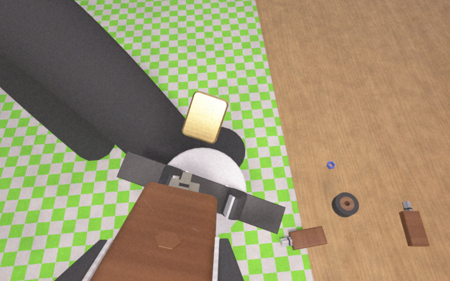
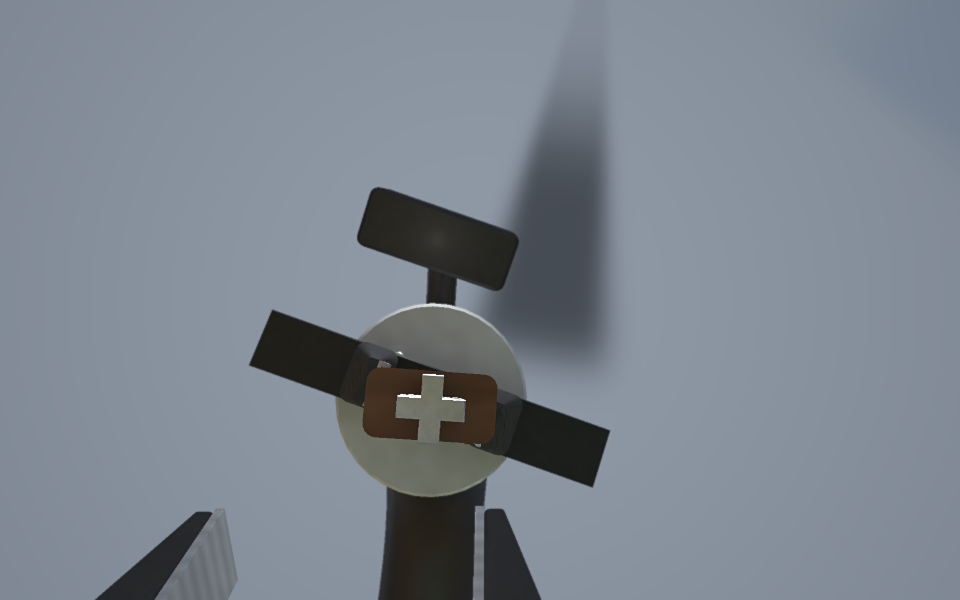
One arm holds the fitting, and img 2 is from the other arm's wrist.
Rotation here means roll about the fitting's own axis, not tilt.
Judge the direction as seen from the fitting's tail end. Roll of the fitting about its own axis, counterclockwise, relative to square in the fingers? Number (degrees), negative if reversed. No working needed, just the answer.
-15
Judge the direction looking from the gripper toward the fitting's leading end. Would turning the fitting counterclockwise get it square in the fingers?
yes
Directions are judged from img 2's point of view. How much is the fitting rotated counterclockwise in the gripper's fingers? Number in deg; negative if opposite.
15
